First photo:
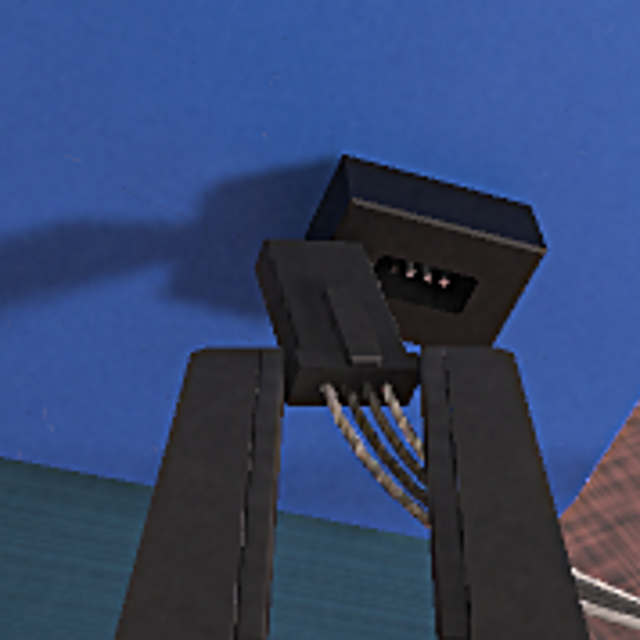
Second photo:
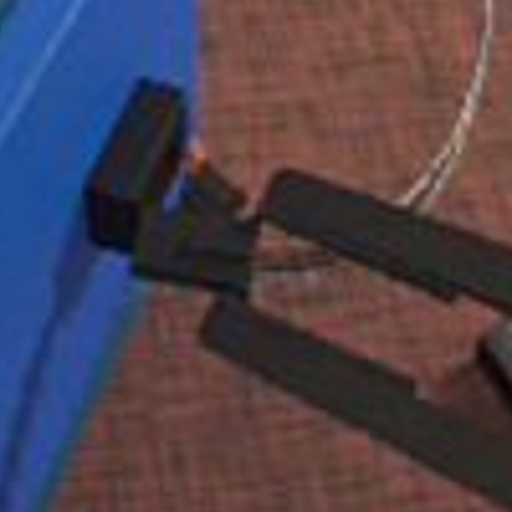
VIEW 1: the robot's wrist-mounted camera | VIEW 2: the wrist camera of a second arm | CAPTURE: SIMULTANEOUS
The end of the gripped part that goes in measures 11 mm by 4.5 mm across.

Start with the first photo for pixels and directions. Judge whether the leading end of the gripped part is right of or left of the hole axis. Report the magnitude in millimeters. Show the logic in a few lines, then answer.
Tip at [308, 255], hole at [421, 285]
Gap along the axis ≈ 1.1 mm
Pushed straight in, it lands at [307, 248]
Its miss has a component of 105.0 px left
Scale that way ≈ 9.42 px/mm
Offset = 105.0 / 9.42 = 11.1 mm
Answer: left, 11.1 mm

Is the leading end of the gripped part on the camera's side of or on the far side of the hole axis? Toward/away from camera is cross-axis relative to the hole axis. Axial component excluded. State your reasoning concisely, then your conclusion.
The first photo: tip at [308, 255], hole at [421, 285]
The second photo: tip at [136, 240], hole at [162, 175]
Let g be the gap along the axis, d the offset away from the first photo's camera, and s the offset to the right in the first photo
s ≈ -11.1 mm
In the first photo it looks -5.7 mm out along the axis: 0.66 g + 0.75 d + 0.04 s = -5.7
In the second photo it looks -0.9 mm out along the axis: 0.97 g + 0.23 d + 0.01 s = -0.9
Solving: g = 1.1 mm, d = -8.0 mm
Answer: camera's side

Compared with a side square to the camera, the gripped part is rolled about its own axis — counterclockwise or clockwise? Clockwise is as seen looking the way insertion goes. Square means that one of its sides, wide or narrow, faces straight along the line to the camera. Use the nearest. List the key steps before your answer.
Across its tip, its midline runs from [258, 253] to [356, 257]
Square to the camera, that would run from [258, 273] to [357, 236]
So it's rolled about 31° clockwise
Answer: clockwise

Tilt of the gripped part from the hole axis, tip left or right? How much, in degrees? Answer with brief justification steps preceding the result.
Tip at [308, 255]
10 mm back along its center line: [333, 323]
If it were straight, that would be at [317, 319]
The difference has a component of 14.8 px right
At about 10.25 px/mm, that's 14.8 / 10.25 = 1.4 mm
Its tail end leans asin(1.4 / 10) = 8° that way, so its tip points left
Answer: left, 8°

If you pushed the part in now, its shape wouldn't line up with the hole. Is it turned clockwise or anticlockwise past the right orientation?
It's turned anticlockwise past it.

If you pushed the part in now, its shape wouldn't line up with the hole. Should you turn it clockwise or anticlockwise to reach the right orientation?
Turn it clockwise.

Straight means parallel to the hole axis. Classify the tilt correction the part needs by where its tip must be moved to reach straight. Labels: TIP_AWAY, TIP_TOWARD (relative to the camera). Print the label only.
TIP_AWAY

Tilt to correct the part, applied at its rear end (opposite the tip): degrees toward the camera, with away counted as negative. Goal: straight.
6°

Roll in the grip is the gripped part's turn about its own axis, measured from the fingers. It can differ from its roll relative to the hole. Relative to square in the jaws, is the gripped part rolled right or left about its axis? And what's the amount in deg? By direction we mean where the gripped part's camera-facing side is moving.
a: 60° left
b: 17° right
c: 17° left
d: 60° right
b

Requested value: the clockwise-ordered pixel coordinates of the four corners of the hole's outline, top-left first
[380, 253], [480, 279], [460, 315], [361, 291]

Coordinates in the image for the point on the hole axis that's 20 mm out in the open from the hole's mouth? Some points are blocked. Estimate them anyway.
[454, 422]

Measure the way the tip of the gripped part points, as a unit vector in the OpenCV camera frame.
[-0.27, -0.53, 0.80]

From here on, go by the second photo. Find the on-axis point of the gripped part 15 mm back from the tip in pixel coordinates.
[233, 256]

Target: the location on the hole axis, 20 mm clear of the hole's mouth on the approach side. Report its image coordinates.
[281, 211]

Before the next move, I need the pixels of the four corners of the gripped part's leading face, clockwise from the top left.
[142, 202], [144, 216], [129, 279], [128, 266]

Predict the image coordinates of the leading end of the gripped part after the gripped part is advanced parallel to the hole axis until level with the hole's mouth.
[129, 238]

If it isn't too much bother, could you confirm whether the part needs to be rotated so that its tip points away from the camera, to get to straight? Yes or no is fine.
Yes

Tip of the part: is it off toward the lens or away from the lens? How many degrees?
Toward the lens, 6°
